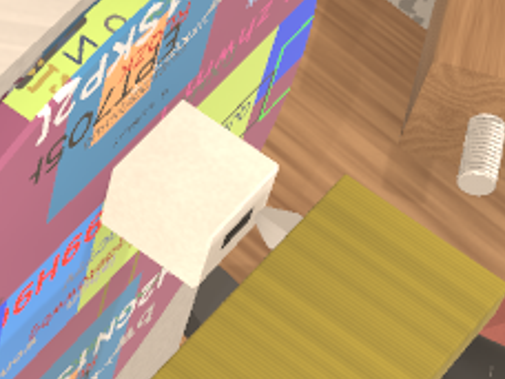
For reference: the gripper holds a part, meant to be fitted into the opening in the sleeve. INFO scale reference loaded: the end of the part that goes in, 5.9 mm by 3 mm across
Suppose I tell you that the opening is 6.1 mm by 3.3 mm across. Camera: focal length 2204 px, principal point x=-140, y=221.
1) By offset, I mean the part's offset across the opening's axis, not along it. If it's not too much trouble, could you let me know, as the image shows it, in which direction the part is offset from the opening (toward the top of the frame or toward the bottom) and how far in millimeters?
Toward the top of the frame, 3.0 mm
